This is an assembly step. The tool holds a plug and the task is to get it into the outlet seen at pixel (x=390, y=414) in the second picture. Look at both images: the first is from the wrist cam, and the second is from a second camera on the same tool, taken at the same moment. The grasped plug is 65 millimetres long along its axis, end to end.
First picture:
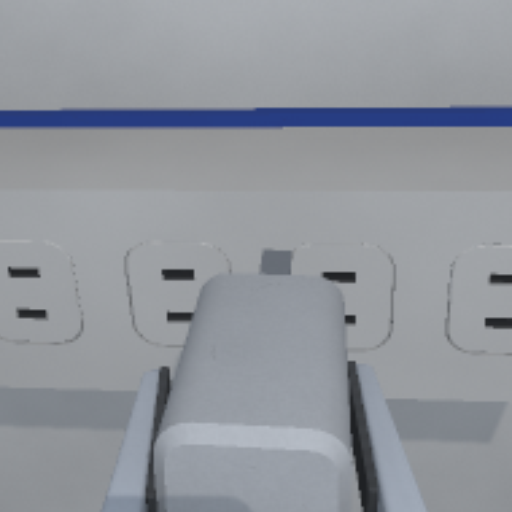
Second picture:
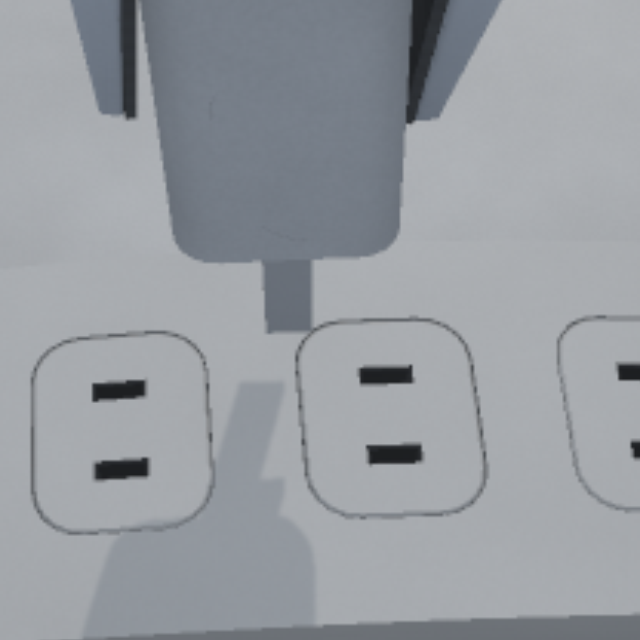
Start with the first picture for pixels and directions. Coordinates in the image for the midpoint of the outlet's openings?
(339, 298)
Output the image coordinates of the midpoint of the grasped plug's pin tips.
(277, 278)
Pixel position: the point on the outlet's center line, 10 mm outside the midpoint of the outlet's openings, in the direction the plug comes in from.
(340, 327)
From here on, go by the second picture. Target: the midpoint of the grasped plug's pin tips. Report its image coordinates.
(286, 295)
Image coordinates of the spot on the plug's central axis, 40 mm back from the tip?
(277, 75)
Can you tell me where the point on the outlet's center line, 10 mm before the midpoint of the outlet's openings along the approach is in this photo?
(395, 380)
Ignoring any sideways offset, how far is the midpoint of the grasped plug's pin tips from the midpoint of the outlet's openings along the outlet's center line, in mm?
10.8 mm
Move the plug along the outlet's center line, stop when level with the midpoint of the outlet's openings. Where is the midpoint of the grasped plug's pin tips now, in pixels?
(286, 334)
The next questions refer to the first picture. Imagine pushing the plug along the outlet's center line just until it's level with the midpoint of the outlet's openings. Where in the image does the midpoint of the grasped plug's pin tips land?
(279, 249)
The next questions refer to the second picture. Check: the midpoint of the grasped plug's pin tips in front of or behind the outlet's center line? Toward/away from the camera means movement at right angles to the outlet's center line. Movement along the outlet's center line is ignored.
behind
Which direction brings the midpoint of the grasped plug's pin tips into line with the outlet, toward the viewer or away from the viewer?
toward
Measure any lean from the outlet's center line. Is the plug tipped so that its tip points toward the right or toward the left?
Its tip points toward the right.
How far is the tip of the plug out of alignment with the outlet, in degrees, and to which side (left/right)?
2 degrees, right
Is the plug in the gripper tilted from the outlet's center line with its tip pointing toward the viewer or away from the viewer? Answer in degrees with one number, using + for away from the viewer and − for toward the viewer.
-8
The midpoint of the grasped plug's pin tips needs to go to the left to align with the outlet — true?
no
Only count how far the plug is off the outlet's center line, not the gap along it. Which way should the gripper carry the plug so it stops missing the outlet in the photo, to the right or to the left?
It should carry it to the right.
